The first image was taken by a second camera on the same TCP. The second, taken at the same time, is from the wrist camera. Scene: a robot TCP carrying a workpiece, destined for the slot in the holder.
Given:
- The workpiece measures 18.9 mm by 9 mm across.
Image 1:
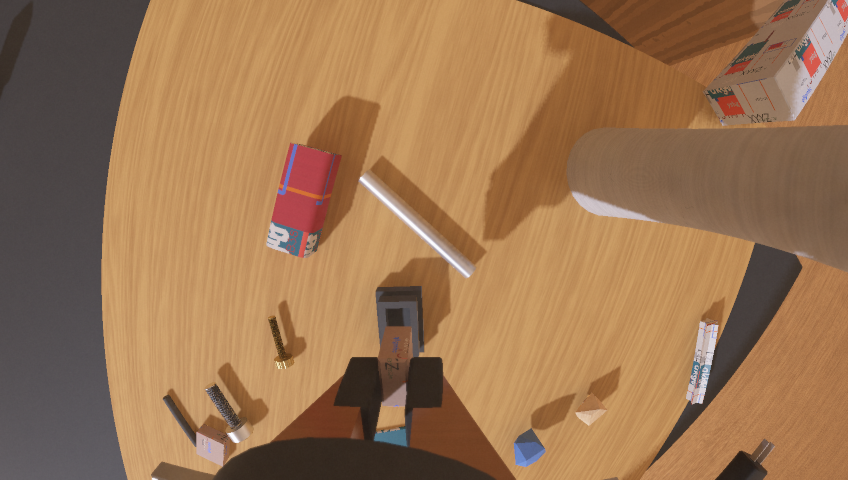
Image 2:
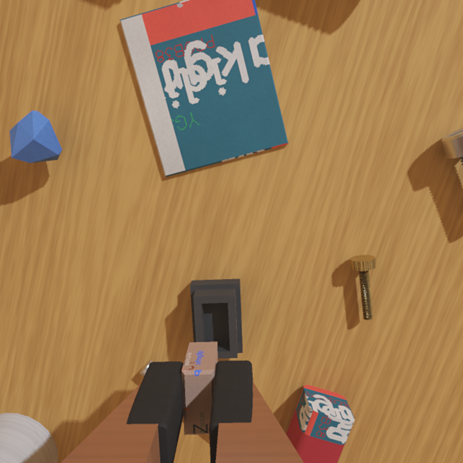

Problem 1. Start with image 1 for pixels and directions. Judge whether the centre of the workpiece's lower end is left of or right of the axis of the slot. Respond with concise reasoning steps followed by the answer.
Leading end at (400,348), slot at (398,330)
Gap along the axis ≈ 24.3 mm
Pushed straight in, it lands at (404,322)
Its miss has a component of 4.1 px right
Scale that way ≈ 2.39 px/mm
Offset = 4.1 / 2.39 = 1.7 mm
=> right

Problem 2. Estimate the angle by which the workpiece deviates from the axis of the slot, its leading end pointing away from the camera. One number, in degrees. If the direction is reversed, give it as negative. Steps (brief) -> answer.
If it were straight, the workpiece would be seen about 27° from end-on
It's seen about 32° from end-on
Its tail end leans 32 - 27 = 5° away from the camera, so its leading end points toward the camera
=> -5

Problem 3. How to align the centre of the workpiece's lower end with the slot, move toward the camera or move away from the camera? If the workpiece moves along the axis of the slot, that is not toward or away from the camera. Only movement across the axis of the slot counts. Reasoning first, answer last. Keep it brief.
Image 1: leading end at (400,348), slot at (398,330)
Image 2: leading end at (204,368), slot at (215,327)
Let g be the gap along the axis, d the offset away from image 1's camera, and s the offset to the right in image 1
s ≈ 1.7 mm
In image 1 it looks 6.4 mm out along the axis: 0.41 g + 0.91 d - 0.01 s = 6.4
In image 2 it looks 13.5 mm out along the axis: 0.41 g - 0.91 d - 0.05 s = 13.5
Solving: g = 24.4 mm, d = -3.9 mm
=> away

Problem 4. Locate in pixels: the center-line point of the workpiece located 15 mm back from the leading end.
(396,371)

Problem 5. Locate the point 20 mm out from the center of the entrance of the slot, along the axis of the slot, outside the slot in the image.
(394,351)

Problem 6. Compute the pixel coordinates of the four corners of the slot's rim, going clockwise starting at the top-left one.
(385,308), (409,307), (412,351), (388,351)

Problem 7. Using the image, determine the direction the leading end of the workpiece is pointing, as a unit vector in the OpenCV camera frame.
[0.03, -0.26, 0.96]

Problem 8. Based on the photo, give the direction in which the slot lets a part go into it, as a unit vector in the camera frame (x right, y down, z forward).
[0.02, -0.19, 0.98]

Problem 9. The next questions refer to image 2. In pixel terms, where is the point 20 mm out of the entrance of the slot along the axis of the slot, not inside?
(212,352)

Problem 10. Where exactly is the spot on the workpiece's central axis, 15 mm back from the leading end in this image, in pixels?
(200,391)

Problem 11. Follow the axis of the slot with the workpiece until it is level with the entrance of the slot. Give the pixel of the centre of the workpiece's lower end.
(209,336)
